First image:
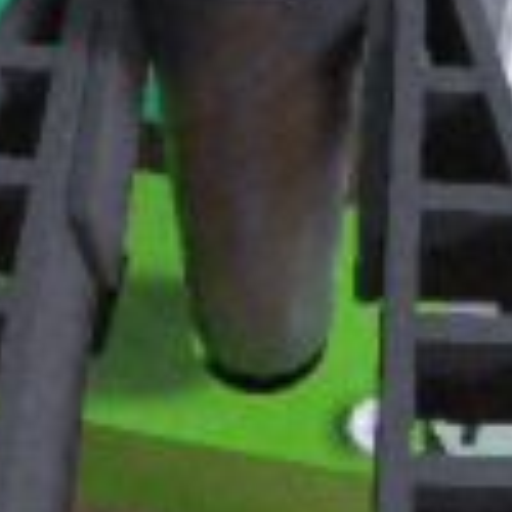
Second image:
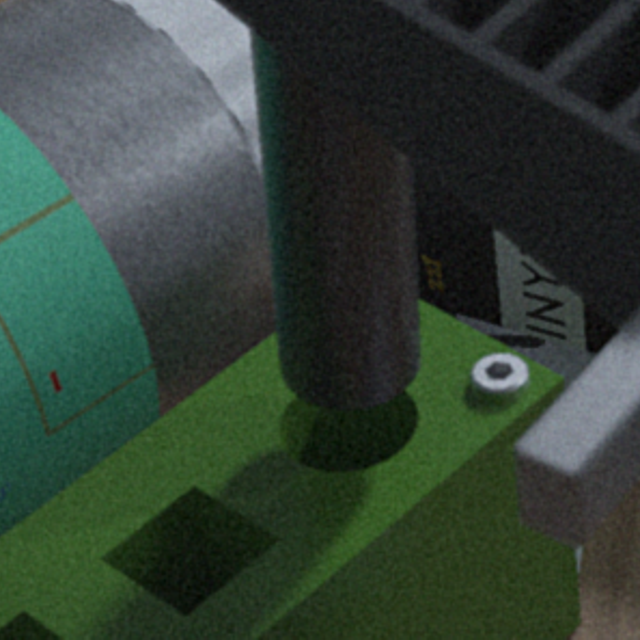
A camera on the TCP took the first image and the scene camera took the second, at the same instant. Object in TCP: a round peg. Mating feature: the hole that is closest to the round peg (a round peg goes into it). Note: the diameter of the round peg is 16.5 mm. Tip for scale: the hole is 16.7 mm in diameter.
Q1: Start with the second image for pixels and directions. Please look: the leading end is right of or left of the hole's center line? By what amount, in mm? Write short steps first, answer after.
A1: Leading end at (351,373), hole at (348,422)
Gap along the axis ≈ 7.6 mm
Pushed straight in, it lands at (358,421)
Its miss has a component of 9.6 px right
Scale that way ≈ 8.52 px/mm
Offset = 9.6 / 8.52 = 1.1 mm
So: 1.1 mm right
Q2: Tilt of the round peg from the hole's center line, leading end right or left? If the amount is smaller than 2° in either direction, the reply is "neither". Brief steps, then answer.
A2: Leading end at (351,373)
30 mm back along its center line: (337,169)
If it were straight, that would be at (323,171)
The difference has a component of 14.1 px right
At about 9.18 px/mm, that's 14.1 / 9.18 = 1.5 mm
Its top leans asin(1.5 / 30) = 3° that way, so its leading end points left
So: left
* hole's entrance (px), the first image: (260,330)
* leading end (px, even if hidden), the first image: (262,313)
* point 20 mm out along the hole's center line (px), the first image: (252,261)
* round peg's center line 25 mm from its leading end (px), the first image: (260,226)
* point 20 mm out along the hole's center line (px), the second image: (330,294)
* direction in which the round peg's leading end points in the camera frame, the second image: [-0.03, 0.82, 0.57]
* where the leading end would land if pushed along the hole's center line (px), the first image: (265,337)
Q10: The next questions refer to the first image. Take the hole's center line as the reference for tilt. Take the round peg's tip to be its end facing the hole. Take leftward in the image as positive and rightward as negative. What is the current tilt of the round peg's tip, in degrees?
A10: 2°
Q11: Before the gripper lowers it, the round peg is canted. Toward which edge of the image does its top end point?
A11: Right
